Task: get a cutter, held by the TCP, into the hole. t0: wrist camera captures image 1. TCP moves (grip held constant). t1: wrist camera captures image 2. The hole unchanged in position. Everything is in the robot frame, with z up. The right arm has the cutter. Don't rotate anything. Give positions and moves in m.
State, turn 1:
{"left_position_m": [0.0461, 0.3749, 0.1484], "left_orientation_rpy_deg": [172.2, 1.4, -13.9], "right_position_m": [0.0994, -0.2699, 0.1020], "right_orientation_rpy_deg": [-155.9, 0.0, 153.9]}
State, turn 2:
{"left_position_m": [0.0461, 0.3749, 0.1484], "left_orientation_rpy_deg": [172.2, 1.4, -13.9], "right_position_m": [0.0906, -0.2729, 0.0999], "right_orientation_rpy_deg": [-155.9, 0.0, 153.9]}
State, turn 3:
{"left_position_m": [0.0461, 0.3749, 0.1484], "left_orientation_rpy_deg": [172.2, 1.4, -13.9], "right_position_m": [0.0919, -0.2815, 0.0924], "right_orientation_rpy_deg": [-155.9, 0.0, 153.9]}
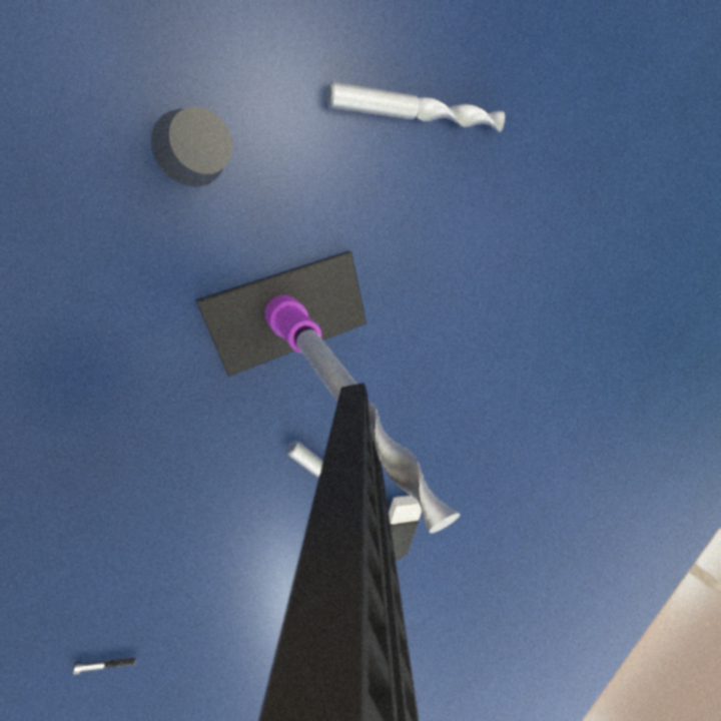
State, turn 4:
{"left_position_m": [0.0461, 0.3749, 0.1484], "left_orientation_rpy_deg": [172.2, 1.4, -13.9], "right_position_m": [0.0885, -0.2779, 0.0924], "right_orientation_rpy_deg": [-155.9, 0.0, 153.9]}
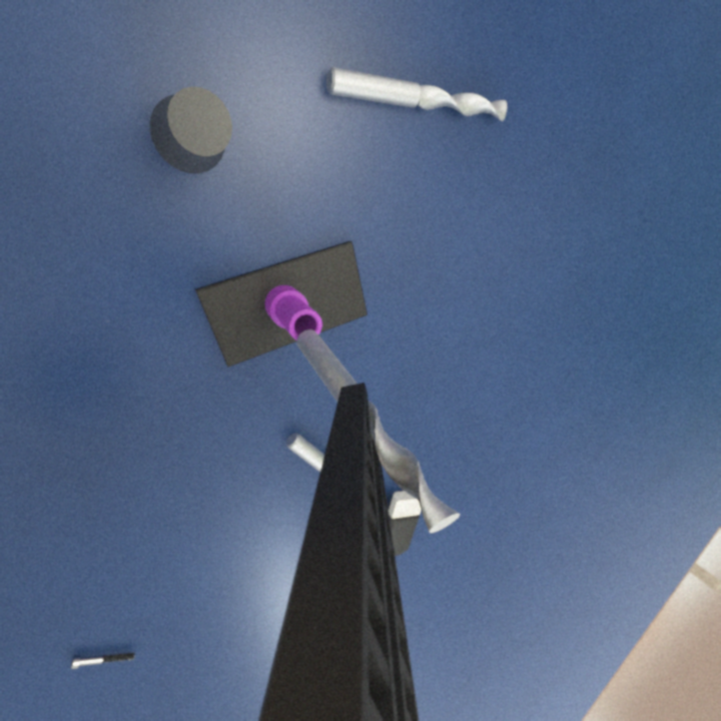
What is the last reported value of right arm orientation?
[-155.9, 0.0, 153.9]
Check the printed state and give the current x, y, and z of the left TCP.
[0.0461, 0.3749, 0.1484]
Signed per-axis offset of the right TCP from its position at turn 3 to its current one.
[-0.0034, 0.0036, 0.0000]
